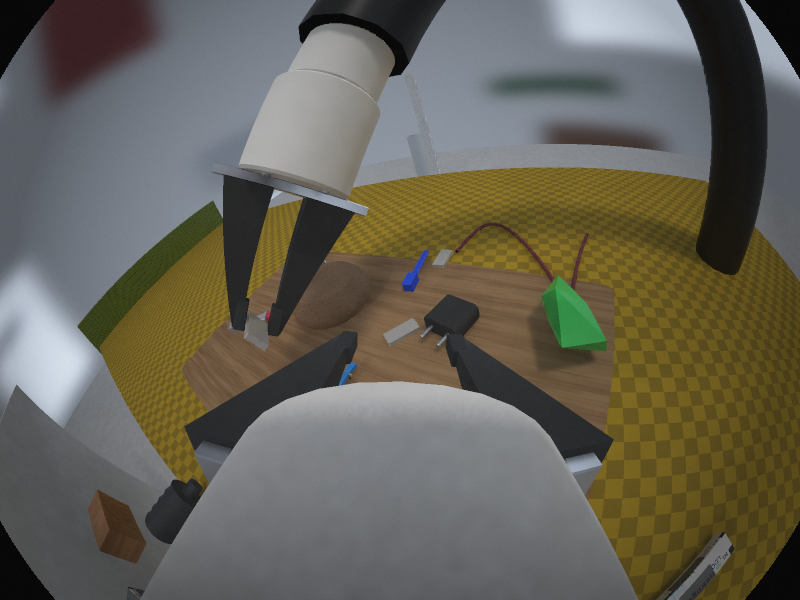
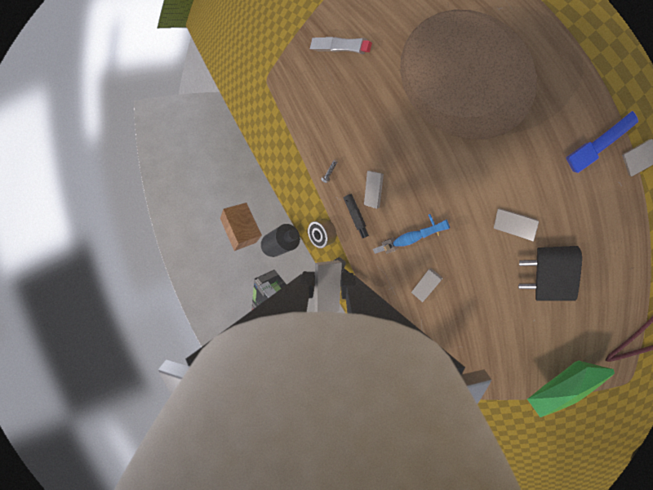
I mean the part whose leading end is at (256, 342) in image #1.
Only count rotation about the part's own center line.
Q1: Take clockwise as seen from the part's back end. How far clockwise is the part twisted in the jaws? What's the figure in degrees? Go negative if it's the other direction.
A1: -26.0
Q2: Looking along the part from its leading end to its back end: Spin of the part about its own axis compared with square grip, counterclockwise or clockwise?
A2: Clockwise
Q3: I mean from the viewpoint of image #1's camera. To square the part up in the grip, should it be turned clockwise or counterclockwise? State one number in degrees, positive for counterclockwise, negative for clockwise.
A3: +26.0
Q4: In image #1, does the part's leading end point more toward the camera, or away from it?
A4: Toward
